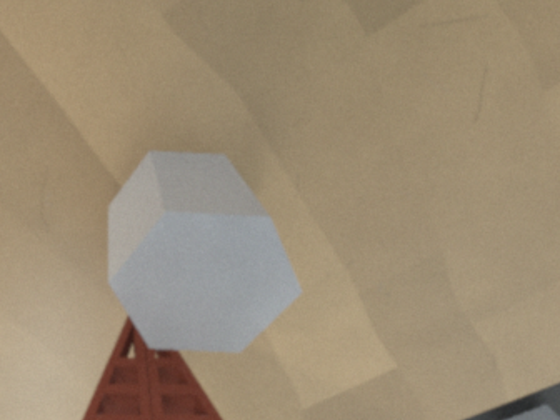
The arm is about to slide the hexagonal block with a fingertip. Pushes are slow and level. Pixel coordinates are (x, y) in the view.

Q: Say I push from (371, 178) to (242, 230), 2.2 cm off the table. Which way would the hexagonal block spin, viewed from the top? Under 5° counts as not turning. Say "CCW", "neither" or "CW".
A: neither
